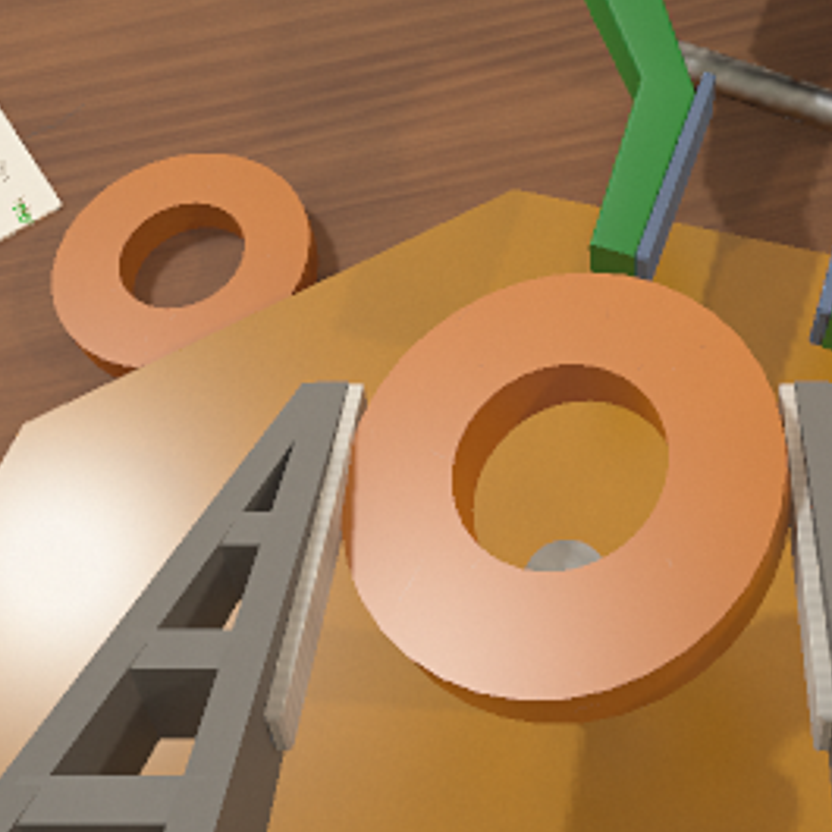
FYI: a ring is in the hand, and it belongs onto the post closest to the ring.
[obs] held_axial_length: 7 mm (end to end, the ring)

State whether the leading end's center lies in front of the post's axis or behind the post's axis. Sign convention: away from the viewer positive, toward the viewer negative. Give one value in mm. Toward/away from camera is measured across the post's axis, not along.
+4.3
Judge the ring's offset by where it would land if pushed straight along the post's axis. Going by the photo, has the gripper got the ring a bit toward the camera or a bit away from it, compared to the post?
A bit away from the camera, 4.3 mm.
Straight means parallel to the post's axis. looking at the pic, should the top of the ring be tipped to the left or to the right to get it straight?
right
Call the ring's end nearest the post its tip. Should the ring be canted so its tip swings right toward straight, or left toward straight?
Left
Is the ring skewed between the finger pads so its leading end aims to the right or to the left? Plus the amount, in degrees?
right, 9°
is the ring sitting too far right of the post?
yes
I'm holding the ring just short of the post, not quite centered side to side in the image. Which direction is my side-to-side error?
Rightward.
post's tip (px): (565, 582)
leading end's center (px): (575, 496)
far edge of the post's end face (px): (559, 540)
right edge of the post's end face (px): (608, 575)
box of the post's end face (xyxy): [521, 539, 608, 627]
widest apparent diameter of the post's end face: 89 px
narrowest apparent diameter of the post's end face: 85 px
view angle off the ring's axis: 26°
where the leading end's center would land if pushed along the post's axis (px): (580, 536)
